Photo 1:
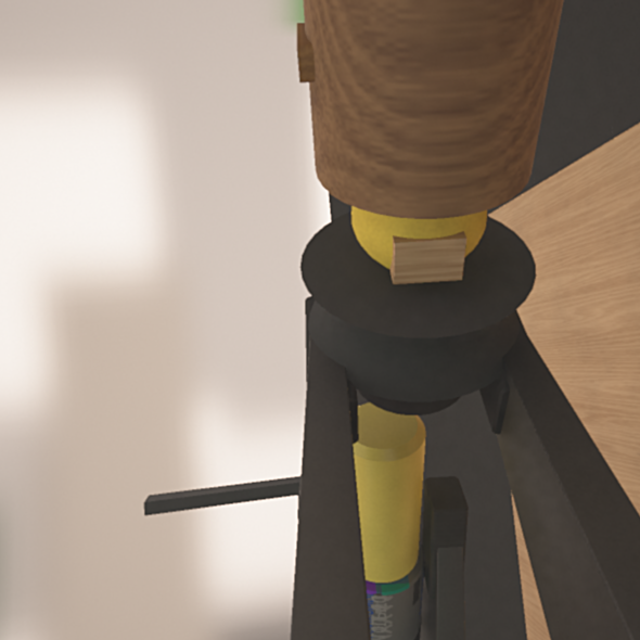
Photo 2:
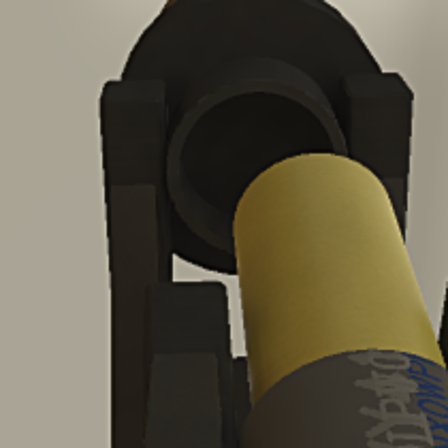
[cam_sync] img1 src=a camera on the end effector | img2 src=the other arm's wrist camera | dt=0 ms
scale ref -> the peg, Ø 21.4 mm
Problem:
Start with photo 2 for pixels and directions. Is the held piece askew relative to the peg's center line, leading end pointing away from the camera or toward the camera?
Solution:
Toward
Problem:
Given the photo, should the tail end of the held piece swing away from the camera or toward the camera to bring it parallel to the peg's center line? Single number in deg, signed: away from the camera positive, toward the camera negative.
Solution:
-9
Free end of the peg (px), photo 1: x=381, y=424
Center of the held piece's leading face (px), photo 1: x=409, y=371
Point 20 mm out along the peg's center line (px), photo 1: x=382, y=356
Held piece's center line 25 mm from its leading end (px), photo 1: x=414, y=285
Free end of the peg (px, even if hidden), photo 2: x=311, y=219
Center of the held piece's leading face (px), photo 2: x=257, y=170
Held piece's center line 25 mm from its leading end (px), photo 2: x=250, y=126
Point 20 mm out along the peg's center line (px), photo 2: x=297, y=155
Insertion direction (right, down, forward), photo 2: [0.02, 0.59, -0.81]
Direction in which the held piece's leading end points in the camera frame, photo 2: [0.00, 0.45, -0.89]
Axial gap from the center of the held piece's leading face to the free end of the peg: 15.6 mm
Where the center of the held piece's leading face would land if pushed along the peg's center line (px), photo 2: x=264, y=222
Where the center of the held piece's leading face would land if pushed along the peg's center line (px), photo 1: x=407, y=423
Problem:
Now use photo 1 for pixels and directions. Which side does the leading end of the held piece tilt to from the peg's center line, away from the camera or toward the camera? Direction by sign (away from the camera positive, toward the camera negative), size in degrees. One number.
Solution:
9
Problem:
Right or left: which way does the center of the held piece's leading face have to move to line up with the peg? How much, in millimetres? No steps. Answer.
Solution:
6.3 mm left
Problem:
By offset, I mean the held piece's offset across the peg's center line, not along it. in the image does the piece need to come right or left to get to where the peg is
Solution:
left
